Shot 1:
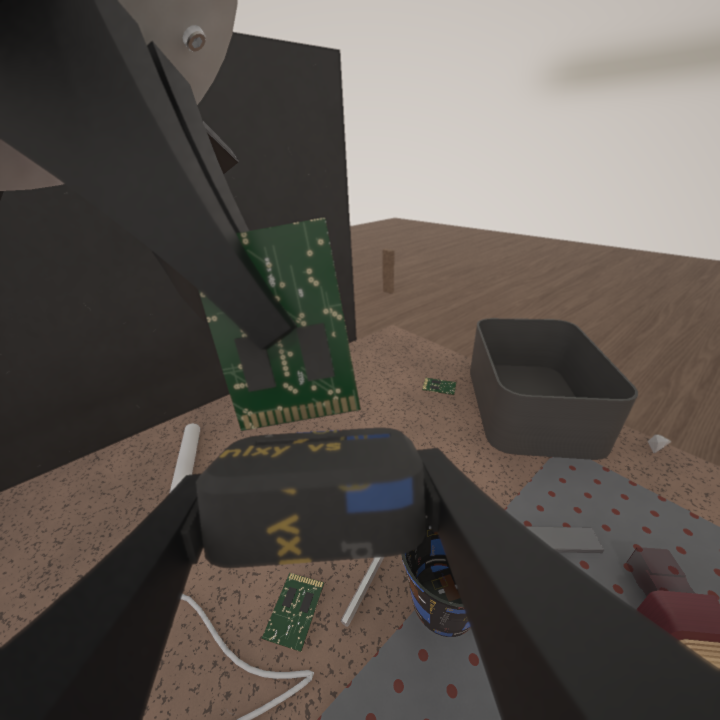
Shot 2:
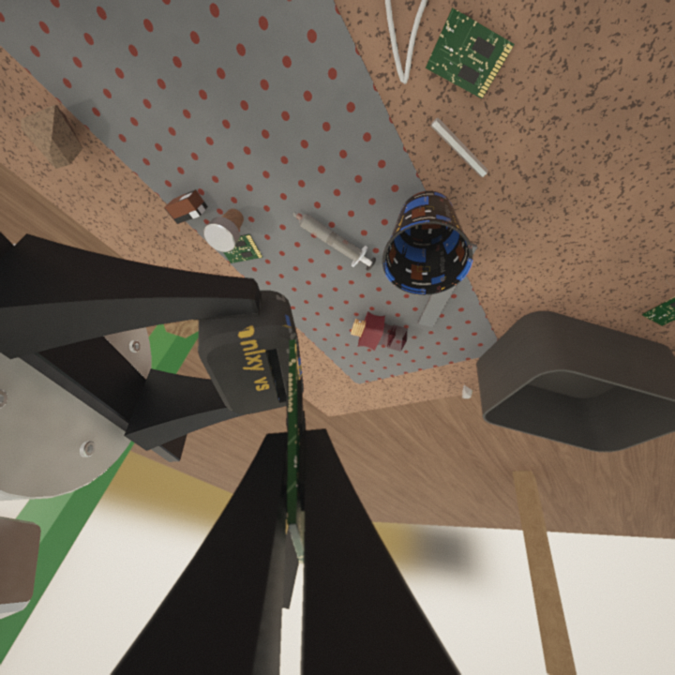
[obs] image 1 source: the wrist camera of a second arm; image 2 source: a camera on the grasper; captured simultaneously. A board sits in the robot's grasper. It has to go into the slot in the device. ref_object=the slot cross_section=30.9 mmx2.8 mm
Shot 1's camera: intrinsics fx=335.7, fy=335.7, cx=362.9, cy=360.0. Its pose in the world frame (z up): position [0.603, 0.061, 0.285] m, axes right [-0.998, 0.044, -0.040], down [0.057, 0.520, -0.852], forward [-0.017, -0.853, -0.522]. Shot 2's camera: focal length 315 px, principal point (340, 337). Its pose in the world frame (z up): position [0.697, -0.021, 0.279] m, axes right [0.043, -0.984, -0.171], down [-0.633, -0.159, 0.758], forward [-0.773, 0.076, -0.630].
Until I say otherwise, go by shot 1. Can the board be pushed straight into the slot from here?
No. Swing the board's tail end 8° right and 8° to the far side, pivoting on its leading end. Shift the board 0.5 cm right and 0.6 cm to the near side. Then slide it straight in.
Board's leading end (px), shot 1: (301, 419)
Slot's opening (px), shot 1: (323, 438)
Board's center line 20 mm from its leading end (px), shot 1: (282, 341)
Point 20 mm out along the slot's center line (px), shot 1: (317, 352)
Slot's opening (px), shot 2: (278, 379)
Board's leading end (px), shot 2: (296, 374)
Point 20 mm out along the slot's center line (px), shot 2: (288, 439)
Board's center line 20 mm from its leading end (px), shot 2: (297, 436)
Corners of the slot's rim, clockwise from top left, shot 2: (266, 351), (276, 349), (287, 401), (279, 403)
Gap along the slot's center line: 0.3 cm
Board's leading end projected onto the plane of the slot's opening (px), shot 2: (294, 365)
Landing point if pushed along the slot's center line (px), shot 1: (302, 432)
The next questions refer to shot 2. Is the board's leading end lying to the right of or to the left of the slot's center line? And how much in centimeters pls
0.6 cm right
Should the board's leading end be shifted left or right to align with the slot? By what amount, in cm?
0.6 cm left
